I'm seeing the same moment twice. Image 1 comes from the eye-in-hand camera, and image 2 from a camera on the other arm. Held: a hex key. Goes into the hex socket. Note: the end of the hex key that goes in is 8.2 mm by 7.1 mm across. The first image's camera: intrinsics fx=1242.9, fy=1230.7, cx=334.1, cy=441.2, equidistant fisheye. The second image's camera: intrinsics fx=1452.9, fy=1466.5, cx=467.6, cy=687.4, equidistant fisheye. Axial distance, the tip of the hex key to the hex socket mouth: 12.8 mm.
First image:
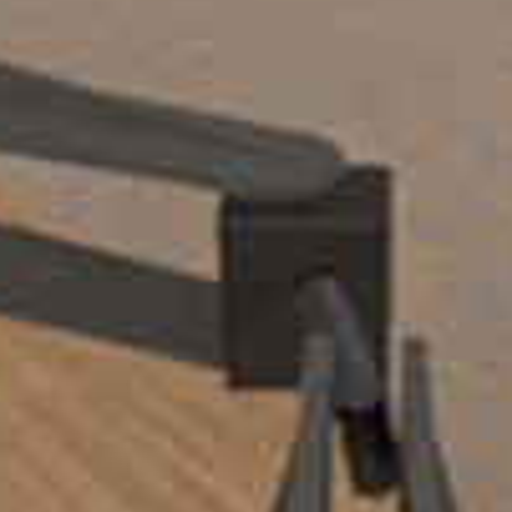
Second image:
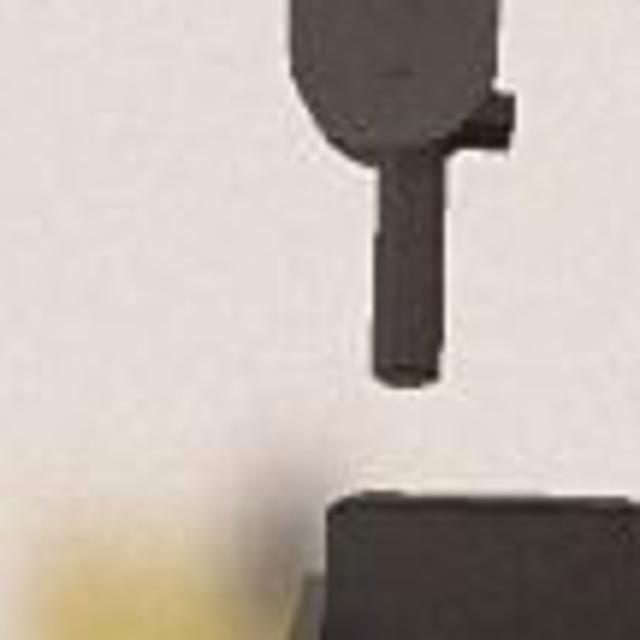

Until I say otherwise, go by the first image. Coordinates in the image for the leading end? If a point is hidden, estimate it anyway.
[318, 297]
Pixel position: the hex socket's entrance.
[318, 294]
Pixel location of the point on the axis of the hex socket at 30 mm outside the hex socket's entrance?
[310, 394]
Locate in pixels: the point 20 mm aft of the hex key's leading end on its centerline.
[344, 364]
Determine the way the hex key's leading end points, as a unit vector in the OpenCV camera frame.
[-0.19, -0.58, 0.80]
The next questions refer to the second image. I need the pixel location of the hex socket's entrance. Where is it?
[463, 496]
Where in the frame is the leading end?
[406, 381]
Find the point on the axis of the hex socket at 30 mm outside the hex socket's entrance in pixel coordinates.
[468, 229]
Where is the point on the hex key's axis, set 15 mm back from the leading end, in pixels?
[409, 255]
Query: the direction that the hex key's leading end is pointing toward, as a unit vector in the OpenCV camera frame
[-0.02, 1.00, -0.05]
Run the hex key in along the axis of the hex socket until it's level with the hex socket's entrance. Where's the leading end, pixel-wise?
[404, 494]
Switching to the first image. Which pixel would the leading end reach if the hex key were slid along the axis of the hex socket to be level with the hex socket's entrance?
[321, 259]
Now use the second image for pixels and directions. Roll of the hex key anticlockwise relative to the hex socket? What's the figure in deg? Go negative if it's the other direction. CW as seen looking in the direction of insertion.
9
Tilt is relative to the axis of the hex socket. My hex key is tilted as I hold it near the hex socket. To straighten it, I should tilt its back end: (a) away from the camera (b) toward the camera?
b
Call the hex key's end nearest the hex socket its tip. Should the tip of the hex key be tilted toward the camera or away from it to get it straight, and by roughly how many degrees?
Away from the camera, 12°
